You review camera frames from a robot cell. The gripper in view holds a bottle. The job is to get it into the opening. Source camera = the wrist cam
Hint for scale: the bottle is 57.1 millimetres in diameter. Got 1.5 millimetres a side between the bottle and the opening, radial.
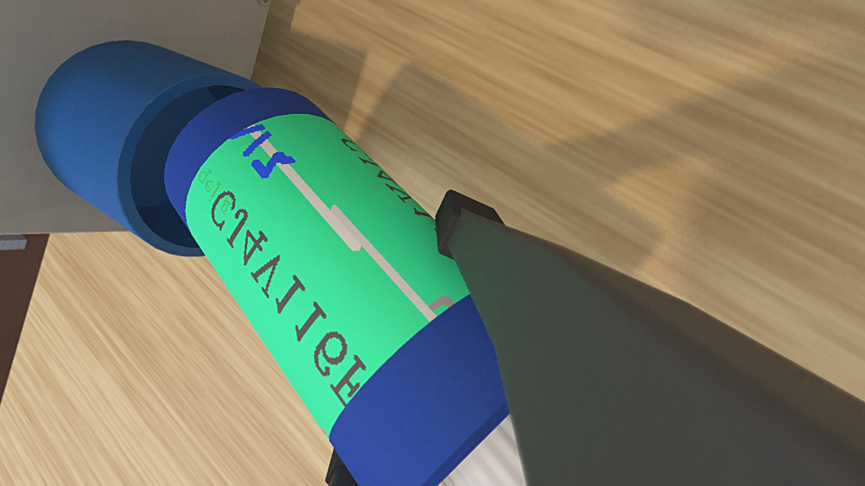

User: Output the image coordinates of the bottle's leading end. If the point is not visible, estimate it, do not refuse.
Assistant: [254, 162]

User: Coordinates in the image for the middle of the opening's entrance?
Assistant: [221, 171]

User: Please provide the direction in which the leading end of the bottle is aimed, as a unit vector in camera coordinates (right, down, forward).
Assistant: [-0.65, -0.65, 0.39]

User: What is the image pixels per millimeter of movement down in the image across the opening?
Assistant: 2.8

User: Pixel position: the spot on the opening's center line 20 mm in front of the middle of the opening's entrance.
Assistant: [259, 191]

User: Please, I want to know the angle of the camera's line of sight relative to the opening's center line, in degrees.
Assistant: 40°

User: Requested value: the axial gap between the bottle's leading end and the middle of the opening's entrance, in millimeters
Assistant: 14 mm

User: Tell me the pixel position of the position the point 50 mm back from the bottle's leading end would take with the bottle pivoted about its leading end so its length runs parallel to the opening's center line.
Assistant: [369, 216]

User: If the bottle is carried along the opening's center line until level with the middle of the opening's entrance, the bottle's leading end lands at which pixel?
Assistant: [227, 149]

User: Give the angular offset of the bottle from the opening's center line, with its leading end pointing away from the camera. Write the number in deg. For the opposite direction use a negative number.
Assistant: 1

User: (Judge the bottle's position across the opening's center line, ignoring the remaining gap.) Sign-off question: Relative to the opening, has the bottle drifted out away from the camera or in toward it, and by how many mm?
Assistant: In toward the camera, 2 mm

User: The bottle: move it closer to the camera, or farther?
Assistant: Farther

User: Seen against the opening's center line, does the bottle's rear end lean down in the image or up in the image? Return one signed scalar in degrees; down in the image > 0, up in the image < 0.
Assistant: 18

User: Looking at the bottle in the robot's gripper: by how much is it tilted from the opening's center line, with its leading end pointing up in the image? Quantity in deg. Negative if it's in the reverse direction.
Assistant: 18

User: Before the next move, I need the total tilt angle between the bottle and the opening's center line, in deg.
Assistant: 18°

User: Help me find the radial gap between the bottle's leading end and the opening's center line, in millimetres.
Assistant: 8 mm
